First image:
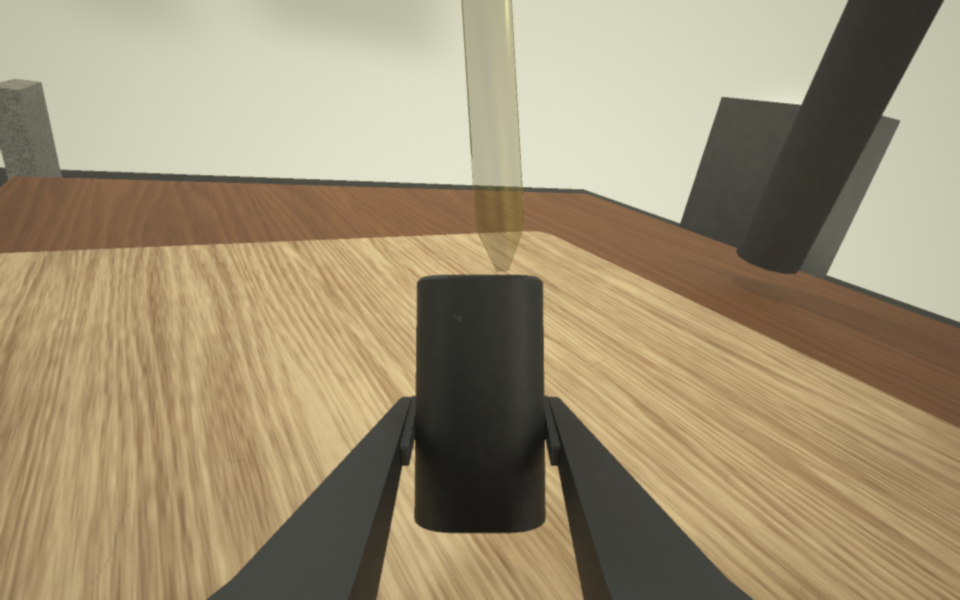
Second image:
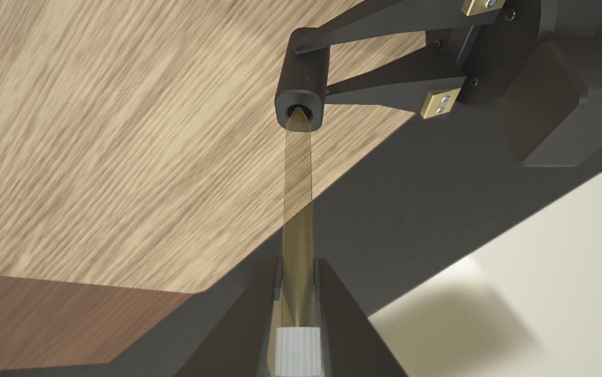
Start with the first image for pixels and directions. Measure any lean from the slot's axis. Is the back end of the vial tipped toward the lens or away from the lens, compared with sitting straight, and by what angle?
Toward the lens, 7°
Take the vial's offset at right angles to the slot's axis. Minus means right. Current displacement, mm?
-5 mm
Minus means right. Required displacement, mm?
5 mm
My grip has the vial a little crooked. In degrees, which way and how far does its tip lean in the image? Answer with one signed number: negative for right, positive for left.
-3°
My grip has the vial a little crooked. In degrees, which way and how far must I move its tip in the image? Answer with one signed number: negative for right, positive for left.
3°
